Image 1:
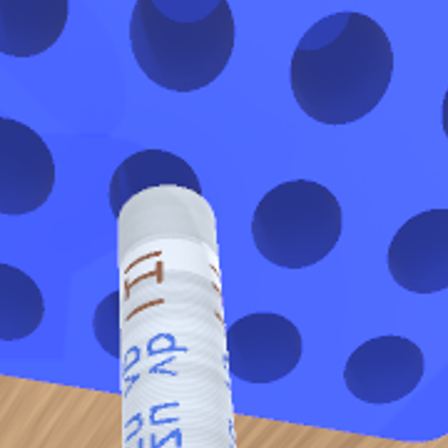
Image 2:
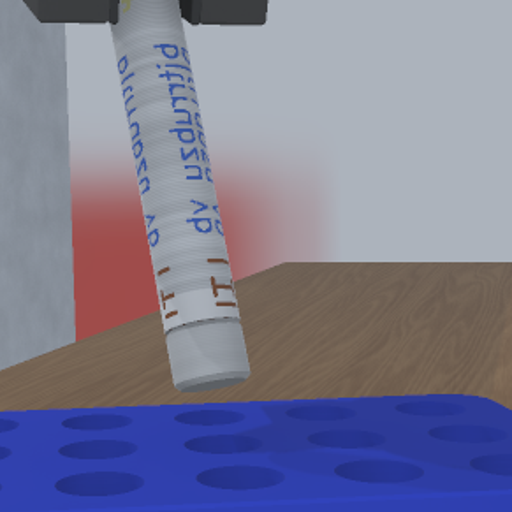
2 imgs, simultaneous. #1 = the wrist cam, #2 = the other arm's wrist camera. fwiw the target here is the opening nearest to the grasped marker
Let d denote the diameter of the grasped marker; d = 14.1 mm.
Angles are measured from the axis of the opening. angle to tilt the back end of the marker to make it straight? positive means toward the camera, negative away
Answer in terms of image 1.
+20°

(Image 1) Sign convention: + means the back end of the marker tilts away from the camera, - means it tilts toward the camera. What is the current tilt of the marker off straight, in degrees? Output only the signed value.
+20

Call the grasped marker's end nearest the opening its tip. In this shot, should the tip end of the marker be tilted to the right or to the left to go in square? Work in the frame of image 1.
It should be tilted to the right.

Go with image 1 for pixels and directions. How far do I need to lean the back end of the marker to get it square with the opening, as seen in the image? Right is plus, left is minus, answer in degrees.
-6°

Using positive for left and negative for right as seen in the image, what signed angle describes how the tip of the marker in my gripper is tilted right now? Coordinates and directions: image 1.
6°

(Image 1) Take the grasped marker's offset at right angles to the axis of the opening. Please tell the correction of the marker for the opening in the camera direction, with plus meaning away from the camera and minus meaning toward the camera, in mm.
+1.4 mm

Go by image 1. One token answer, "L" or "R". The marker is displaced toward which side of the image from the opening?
R

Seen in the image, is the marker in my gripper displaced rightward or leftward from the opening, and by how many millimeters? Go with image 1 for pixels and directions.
Rightward, 1.9 mm
